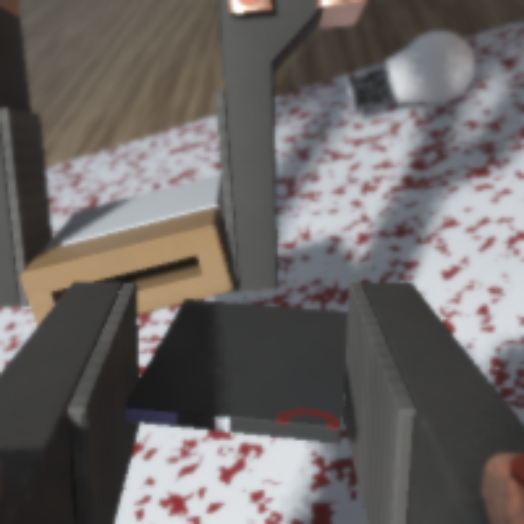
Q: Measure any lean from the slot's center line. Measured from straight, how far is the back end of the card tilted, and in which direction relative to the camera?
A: 4°, away from the camera
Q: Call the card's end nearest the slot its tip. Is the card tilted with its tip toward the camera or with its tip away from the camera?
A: It's tilted 4° with its tip toward the camera.
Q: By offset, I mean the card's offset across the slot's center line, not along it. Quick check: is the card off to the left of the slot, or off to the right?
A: It's off to the right.
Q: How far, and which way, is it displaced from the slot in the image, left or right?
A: 22 mm right
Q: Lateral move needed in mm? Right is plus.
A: -22 mm
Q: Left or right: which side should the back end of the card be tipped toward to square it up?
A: Right
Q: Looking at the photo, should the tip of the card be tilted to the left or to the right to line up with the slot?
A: To the left.
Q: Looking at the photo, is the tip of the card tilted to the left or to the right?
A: To the right.
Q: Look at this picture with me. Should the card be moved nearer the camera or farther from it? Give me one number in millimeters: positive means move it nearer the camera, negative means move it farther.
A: -6 mm
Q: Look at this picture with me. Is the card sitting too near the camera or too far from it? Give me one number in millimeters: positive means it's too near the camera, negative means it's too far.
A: +6 mm
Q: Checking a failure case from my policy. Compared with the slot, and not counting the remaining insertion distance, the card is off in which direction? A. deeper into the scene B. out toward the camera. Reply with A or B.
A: B
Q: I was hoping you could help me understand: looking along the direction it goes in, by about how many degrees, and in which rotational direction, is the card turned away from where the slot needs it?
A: 17° clockwise
